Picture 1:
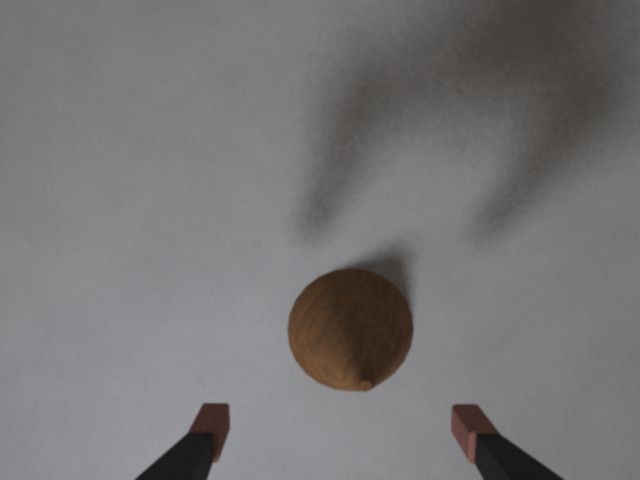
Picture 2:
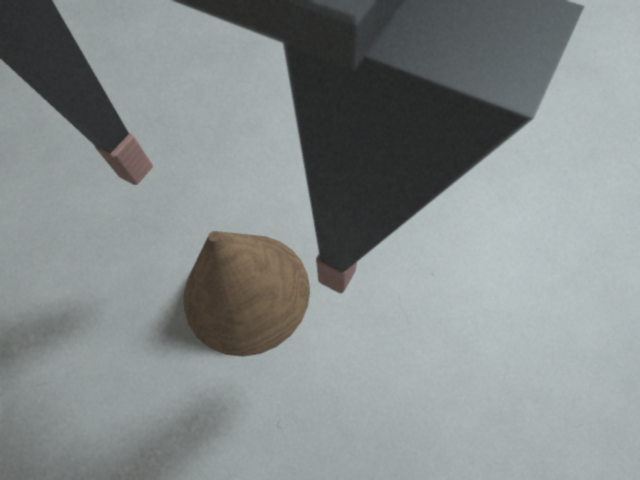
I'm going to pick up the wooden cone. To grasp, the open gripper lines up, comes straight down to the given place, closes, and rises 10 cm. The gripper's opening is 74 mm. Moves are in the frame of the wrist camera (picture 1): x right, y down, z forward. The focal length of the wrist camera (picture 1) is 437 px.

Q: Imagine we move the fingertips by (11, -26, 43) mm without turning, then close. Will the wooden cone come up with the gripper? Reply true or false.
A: false

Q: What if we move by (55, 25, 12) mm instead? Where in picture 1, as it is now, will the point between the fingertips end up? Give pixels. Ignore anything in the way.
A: (490, 472)

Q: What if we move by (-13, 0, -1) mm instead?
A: (302, 419)
